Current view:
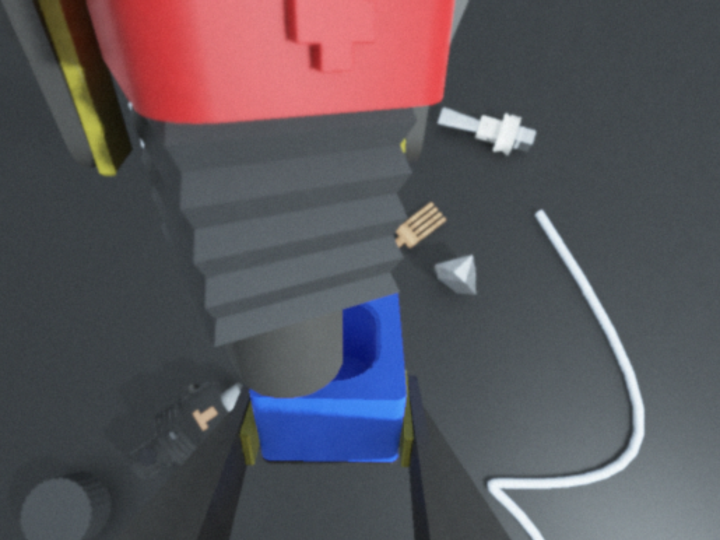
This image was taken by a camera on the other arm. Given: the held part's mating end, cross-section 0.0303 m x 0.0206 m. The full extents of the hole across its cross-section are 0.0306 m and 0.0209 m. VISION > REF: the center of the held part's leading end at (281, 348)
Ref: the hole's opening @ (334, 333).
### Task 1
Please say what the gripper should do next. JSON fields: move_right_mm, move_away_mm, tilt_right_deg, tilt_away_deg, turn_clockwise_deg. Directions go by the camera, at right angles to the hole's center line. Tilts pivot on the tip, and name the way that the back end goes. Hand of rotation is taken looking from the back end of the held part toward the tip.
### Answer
{"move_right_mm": 11.7, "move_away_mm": 13.5, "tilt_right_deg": 0, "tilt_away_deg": 0, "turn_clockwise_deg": 30}
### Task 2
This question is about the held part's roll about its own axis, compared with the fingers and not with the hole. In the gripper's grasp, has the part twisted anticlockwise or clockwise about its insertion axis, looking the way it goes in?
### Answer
Anticlockwise
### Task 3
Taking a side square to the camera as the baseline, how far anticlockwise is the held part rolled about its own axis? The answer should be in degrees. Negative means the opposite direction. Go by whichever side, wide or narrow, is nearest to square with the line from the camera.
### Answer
17
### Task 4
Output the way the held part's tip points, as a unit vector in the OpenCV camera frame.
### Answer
[-0.06, 0.77, 0.64]
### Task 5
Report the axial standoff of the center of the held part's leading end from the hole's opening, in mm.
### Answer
8 mm
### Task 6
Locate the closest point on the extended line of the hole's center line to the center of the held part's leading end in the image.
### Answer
(333, 306)
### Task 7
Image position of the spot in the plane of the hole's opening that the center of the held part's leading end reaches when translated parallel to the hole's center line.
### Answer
(285, 375)
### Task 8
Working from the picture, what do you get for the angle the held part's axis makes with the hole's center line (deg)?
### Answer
0 degrees
